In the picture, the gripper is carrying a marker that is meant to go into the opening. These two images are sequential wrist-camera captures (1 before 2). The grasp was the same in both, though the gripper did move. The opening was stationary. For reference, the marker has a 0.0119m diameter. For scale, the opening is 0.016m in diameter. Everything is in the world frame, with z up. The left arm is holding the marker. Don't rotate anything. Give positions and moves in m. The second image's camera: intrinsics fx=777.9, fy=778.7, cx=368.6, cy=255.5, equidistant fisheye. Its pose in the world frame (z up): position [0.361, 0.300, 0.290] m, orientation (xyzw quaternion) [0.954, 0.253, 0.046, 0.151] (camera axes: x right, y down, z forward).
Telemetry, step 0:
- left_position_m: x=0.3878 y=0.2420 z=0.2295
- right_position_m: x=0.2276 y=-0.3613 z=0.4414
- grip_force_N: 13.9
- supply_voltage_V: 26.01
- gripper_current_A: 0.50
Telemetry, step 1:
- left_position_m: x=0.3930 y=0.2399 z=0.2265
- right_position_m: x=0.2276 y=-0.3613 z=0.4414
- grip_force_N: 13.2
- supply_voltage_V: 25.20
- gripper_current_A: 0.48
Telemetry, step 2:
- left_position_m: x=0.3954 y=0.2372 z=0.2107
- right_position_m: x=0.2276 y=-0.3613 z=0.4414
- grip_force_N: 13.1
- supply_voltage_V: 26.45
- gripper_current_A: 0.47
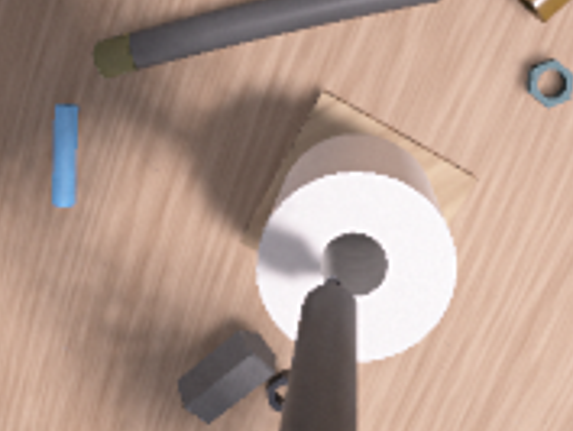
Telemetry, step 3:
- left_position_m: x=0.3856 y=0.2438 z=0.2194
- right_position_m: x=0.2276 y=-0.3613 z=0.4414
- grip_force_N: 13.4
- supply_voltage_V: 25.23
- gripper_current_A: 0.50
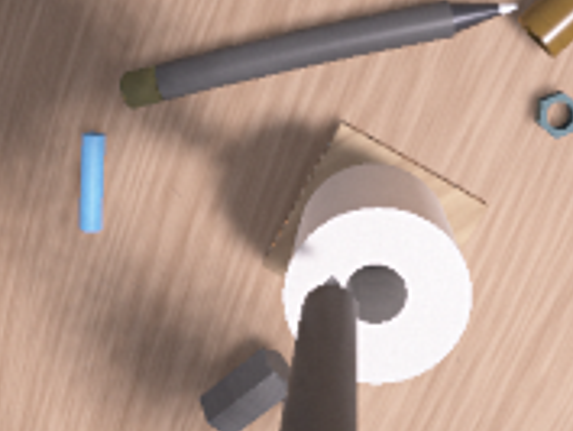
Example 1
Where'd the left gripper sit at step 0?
x=0.3878 y=0.2420 z=0.2295
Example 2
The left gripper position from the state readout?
x=0.3856 y=0.2438 z=0.2194
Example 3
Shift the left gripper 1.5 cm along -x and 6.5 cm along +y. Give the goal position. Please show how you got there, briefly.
Now at x=0.3856 y=0.2438 z=0.2194
Move by x=-0.0150 y=0.0650 z=0.0000
x: 0.3856 - 0.0150 = 0.3706
y: 0.2438 + 0.0650 = 0.3088
z: 0.2194 + 0.0000 = 0.2194
So: x=0.3706 y=0.3088 z=0.2194
